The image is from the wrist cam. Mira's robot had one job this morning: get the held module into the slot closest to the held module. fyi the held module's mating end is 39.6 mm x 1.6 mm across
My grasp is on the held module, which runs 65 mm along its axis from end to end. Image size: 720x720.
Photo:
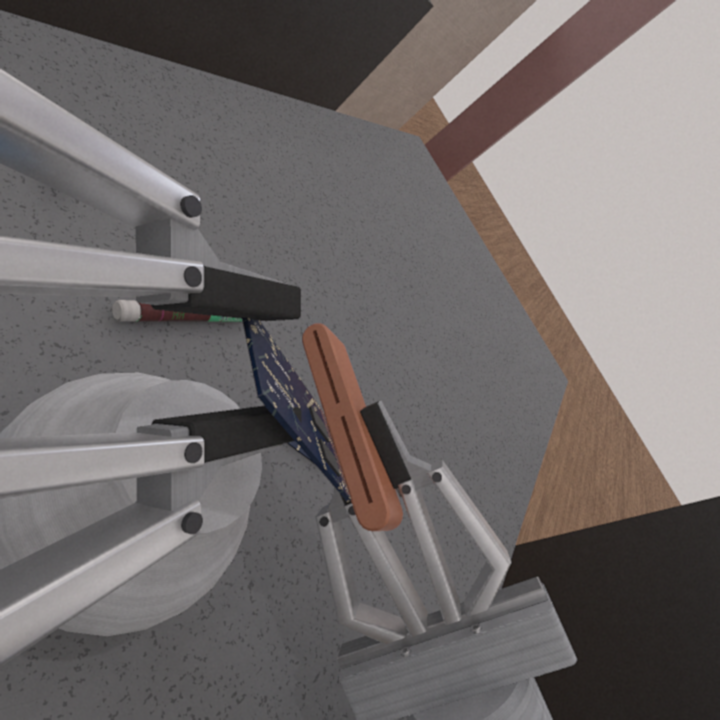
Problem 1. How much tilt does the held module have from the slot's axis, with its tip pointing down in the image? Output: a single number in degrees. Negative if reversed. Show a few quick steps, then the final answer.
Tip at (334, 453)
50 mm back along its center line: (274, 373)
If it were straight, that would be at (268, 427)
The difference has a component of 53.2 px up in the image
At about 3.64 px/mm, that's 53.2 / 3.64 = 14.6 mm
Its rear end leans asin(14.6 / 50) = 17° that way, so its tip points down in the image
Answer: 17
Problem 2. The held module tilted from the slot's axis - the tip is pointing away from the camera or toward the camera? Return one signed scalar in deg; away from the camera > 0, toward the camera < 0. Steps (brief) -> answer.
Tip at (334, 453)
50 mm back along its center line: (274, 373)
If it were straight, that would be at (268, 427)
The difference has a component of 21.0 px away from the camera
At about 3.1 px/mm, that's 21.0 / 3.1 = 6.8 mm
Its rear end leans asin(6.8 / 50) = 8° that way, so its tip points toward the camera
Answer: -8
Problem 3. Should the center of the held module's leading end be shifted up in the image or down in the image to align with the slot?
Up
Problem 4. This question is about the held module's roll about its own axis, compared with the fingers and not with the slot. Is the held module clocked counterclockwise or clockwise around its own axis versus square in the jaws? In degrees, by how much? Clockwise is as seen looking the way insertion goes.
Counterclockwise, 32 degrees
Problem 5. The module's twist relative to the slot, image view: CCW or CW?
CCW
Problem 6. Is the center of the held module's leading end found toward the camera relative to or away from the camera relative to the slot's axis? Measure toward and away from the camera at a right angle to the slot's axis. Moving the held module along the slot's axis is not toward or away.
Toward
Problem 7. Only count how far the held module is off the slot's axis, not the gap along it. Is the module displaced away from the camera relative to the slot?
No
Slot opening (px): (356, 457)
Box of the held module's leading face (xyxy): [319, 411, 351, 501]
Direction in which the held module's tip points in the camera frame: [0.30, 0.60, 0.74]
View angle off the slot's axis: 20 degrees
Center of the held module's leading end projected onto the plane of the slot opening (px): (362, 464)
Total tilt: 19 degrees
